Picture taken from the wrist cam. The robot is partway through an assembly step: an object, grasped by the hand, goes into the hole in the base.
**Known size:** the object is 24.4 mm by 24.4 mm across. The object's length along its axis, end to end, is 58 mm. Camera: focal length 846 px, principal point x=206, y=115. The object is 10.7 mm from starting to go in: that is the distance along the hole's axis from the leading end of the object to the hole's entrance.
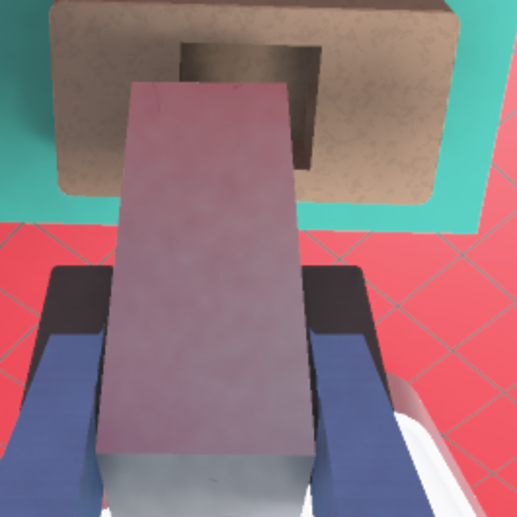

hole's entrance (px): x=247, y=108
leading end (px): x=209, y=133
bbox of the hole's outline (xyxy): [178, 42, 322, 170]
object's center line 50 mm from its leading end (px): x=206, y=425
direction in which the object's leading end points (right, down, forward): [0.01, -0.73, 0.68]
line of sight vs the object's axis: 48°
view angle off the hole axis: 25°
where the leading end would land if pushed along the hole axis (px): x=209, y=107
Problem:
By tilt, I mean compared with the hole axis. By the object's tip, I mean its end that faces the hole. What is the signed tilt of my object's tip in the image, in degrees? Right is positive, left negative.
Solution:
2°
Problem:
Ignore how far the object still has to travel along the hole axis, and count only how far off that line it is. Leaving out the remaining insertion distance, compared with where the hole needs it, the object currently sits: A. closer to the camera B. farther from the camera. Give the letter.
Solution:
A
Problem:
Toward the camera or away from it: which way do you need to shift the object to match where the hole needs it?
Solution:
Away
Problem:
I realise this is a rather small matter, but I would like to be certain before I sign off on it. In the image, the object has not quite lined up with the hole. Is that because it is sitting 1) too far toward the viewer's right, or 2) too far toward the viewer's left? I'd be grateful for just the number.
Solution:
2
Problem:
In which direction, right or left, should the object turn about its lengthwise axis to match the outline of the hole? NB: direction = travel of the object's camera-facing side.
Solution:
right
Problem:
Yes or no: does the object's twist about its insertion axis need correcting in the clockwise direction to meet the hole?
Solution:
Yes
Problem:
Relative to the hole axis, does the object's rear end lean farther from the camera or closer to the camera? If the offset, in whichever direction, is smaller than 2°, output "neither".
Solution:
farther
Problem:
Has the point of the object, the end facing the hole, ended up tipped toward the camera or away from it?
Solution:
Toward the camera
